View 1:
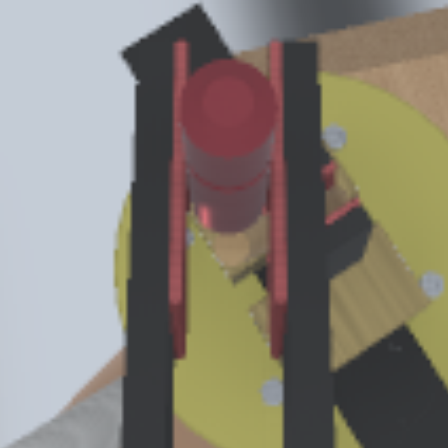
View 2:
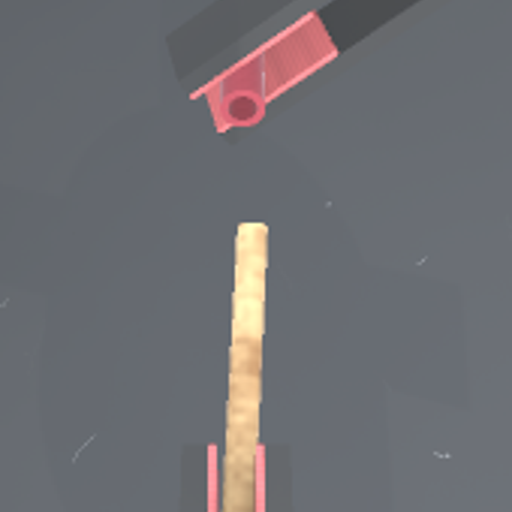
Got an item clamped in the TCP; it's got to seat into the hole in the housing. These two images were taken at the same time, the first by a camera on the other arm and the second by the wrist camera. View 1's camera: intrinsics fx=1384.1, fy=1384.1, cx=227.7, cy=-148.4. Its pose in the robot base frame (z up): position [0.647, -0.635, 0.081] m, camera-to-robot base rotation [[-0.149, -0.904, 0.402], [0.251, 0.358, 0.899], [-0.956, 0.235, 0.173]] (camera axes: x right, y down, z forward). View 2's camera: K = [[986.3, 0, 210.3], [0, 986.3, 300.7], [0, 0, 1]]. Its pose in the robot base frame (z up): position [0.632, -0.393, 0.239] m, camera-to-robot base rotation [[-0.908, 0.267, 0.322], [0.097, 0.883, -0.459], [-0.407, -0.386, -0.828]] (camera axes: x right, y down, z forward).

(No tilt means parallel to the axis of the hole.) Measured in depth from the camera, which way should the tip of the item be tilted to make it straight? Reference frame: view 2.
Away from the camera
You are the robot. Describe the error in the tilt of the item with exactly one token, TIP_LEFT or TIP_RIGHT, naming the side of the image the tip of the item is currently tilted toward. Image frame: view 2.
TIP_RIGHT
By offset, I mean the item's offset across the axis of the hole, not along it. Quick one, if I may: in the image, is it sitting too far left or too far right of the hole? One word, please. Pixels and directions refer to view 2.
right
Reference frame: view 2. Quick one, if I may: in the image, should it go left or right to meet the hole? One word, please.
left
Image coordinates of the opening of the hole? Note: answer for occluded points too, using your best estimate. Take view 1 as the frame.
(228, 195)
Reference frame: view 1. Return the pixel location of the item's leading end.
(231, 247)
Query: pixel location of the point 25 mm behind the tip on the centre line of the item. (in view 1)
(283, 224)
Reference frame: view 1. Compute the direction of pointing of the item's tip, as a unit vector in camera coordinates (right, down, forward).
[-0.29, -0.15, -0.95]
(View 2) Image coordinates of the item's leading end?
(252, 228)
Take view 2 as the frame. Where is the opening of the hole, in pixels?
(242, 108)
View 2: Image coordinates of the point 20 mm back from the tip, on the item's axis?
(246, 359)
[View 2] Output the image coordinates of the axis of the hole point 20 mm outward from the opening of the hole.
(244, 190)
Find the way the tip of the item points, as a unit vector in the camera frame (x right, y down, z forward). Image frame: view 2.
[0.06, -0.95, 0.32]
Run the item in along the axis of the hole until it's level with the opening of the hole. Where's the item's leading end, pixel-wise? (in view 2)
(249, 107)
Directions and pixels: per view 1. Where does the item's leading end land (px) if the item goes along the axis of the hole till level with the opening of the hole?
(232, 206)
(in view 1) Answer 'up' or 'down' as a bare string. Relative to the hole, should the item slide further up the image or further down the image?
up
